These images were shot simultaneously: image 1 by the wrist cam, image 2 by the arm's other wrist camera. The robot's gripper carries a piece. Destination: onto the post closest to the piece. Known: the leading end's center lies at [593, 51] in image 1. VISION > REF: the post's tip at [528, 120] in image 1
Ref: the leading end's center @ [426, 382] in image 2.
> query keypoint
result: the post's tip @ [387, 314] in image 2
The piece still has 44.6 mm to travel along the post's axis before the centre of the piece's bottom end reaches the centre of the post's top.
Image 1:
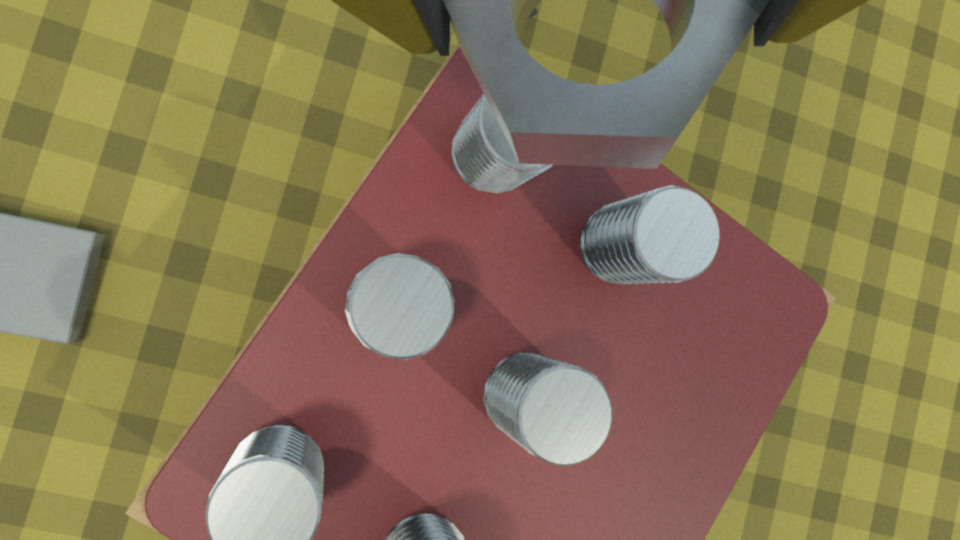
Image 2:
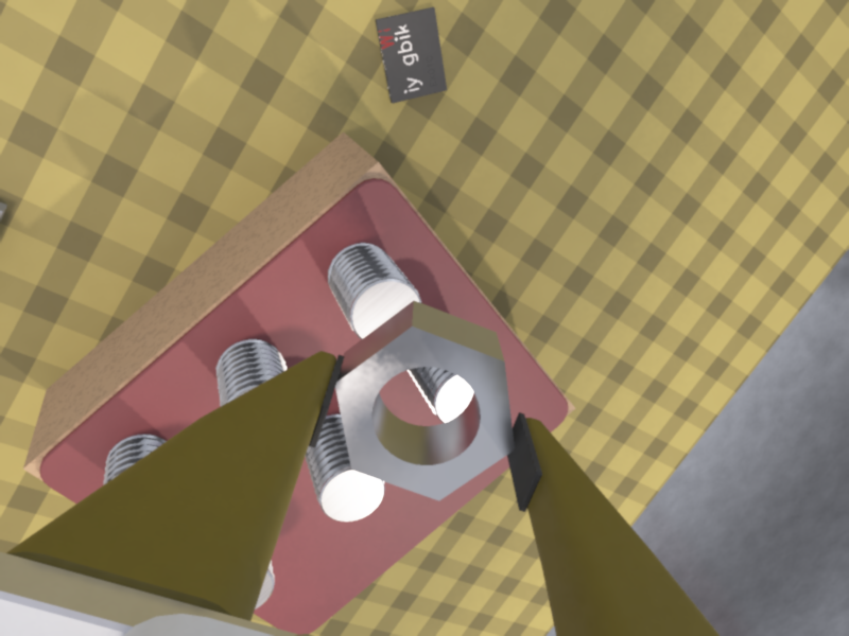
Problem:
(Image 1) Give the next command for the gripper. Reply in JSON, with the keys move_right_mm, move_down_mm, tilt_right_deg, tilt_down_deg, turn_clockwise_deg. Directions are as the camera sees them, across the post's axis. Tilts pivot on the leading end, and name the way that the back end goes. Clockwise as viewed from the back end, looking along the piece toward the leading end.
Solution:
{"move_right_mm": 2.0, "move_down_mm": 0.1, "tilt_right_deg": 20, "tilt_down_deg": 1, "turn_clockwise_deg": 0}
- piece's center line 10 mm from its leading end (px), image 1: [596, 25]
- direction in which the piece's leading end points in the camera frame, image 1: [0.12, 0.05, 0.99]
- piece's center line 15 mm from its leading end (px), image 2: [426, 407]
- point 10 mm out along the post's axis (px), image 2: [396, 327]
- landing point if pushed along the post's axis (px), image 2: [381, 312]
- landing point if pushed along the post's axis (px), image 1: [519, 119]
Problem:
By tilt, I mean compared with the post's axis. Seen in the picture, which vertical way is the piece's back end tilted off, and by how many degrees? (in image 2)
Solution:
Up, 7°
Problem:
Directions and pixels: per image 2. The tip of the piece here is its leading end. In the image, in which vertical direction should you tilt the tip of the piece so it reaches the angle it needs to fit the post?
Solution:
Up
